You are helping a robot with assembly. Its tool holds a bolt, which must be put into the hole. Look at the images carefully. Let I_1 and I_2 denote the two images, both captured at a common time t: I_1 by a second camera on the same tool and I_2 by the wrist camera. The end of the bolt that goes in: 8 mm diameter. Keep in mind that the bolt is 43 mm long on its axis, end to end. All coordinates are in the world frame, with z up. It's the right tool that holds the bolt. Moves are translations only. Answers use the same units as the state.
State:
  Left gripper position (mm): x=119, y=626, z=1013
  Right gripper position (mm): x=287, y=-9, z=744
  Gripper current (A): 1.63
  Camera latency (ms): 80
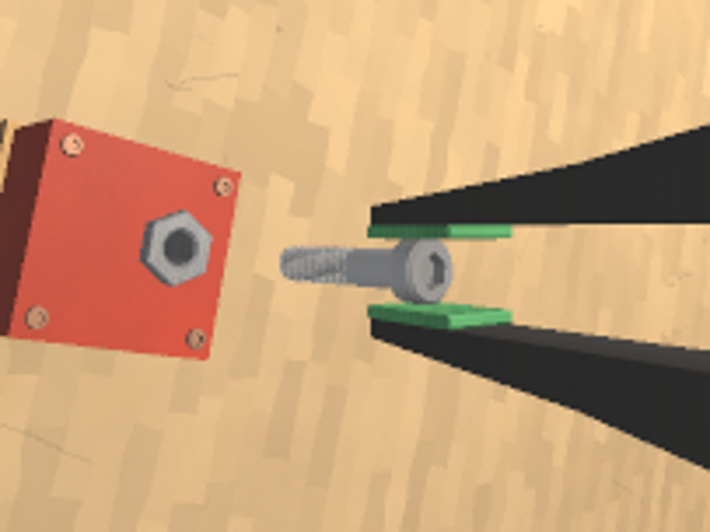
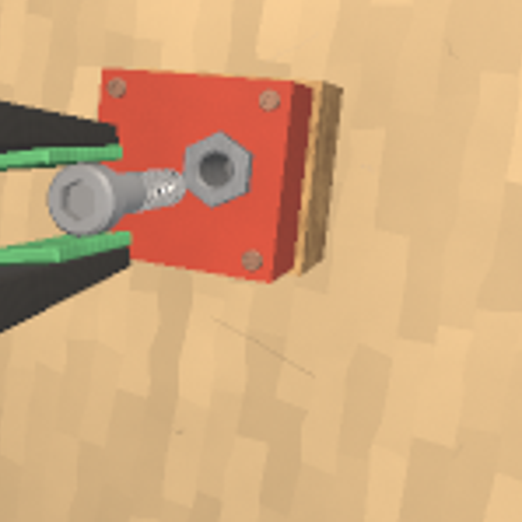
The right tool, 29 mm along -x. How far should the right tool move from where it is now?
x=-29, y=0, z=0
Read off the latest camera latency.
80 ms
